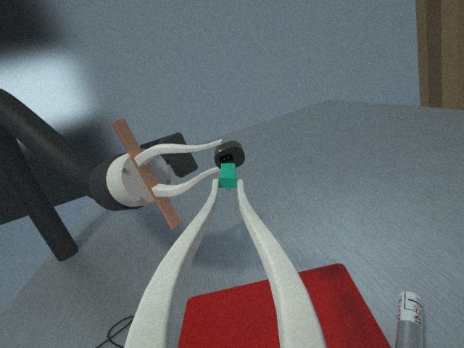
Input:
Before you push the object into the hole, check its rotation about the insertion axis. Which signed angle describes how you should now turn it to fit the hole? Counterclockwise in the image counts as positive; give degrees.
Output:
+17.4°
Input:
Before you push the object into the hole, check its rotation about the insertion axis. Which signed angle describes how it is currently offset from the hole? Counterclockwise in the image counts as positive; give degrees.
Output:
-17.4°
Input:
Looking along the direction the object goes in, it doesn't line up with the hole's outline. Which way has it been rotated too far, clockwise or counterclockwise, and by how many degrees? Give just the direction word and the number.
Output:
clockwise 17.4
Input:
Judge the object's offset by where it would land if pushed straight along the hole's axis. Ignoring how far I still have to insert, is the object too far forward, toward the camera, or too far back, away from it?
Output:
It's too far back.
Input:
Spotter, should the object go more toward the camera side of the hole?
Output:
Yes
